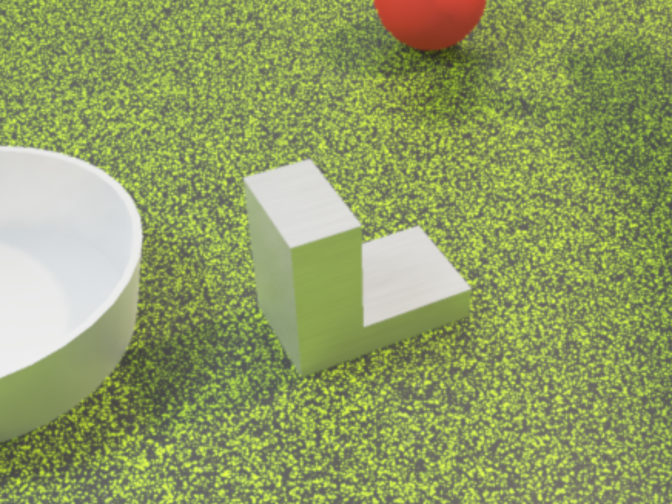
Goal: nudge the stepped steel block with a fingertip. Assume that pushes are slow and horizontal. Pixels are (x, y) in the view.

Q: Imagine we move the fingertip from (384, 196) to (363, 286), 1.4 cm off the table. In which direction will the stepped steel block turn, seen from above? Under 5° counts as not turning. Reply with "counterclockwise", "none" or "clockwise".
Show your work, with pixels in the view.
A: In the view, it goes mostly down.
The center of mass is at (332, 275). Projected to the push's height, it's at (334, 298).
The push's line passes right of the center of mass.
Pushing down, right of the center of mass, turns it clockwise.
Answer: clockwise
